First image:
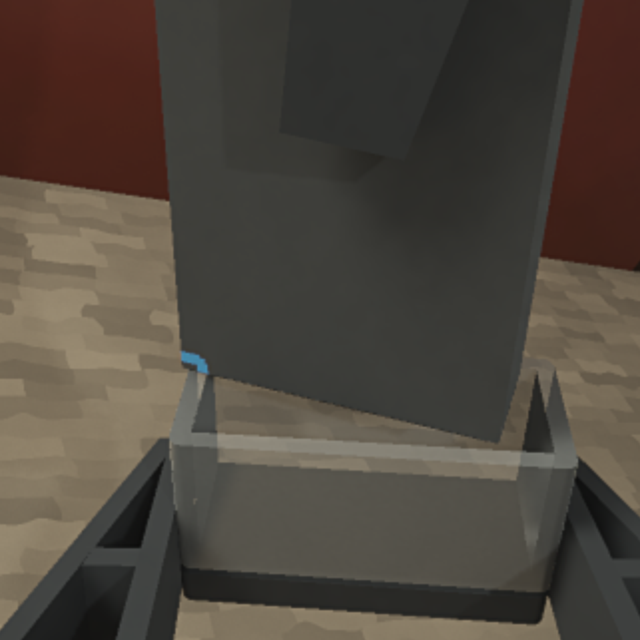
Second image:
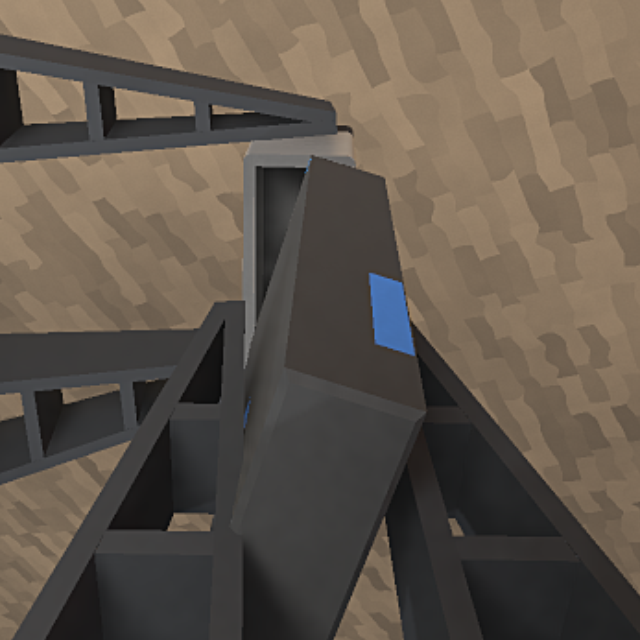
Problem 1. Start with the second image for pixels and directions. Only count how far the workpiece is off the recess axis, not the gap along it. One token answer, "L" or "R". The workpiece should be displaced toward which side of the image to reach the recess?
L
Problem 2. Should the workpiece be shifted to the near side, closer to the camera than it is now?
No
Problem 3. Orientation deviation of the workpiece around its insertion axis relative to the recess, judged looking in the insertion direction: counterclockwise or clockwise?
clockwise
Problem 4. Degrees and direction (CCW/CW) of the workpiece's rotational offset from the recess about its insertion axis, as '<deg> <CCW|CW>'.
16.0 CW
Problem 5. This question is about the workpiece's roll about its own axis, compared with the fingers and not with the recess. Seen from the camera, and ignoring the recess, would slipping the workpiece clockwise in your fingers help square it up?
No
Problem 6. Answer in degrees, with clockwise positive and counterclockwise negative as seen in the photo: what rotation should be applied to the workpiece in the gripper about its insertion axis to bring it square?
-15.7°
